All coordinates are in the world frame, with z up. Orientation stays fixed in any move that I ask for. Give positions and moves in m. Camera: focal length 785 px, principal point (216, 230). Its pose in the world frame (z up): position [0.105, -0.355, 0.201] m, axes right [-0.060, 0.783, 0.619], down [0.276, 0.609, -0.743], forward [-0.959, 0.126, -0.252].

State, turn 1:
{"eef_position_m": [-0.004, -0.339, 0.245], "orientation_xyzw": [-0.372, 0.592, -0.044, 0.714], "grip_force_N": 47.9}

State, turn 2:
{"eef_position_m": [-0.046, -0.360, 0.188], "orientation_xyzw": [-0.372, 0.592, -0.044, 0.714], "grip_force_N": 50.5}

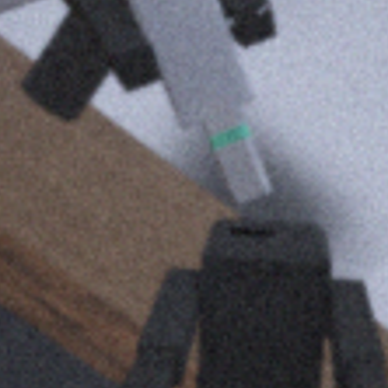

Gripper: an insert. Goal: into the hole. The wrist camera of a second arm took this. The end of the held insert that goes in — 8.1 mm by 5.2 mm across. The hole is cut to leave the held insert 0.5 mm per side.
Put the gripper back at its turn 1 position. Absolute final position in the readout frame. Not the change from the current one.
[-0.004, -0.339, 0.245]
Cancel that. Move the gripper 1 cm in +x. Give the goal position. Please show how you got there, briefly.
Now at [-0.046, -0.360, 0.188]
Move by [0.010, 0.000, 0.000]
x: -0.046 + 0.010 = -0.036
y: -0.360 + 0.000 = -0.360
z: 0.188 + 0.000 = 0.188
=> [-0.036, -0.360, 0.188]
